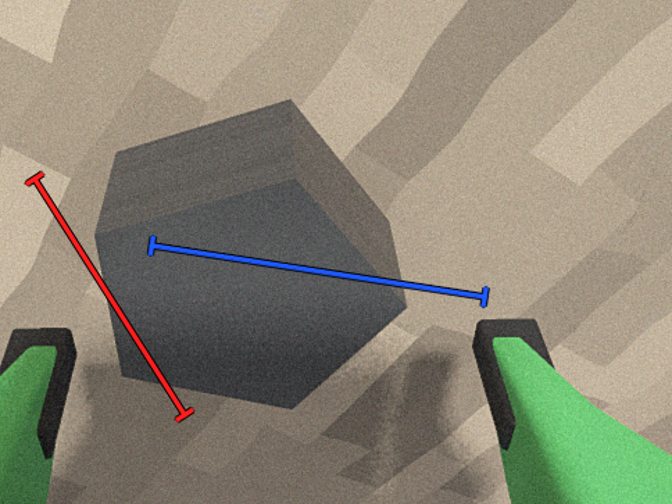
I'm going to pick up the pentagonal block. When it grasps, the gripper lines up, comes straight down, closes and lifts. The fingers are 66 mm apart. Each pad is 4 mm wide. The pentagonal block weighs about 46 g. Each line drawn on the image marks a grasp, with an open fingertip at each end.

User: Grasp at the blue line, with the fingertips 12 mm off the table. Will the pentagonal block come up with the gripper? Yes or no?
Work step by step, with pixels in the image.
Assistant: Open fingertips: [151, 245] and [484, 296]
Way in: a finger hits the pentagonal block at [139, 302].
Answer: No
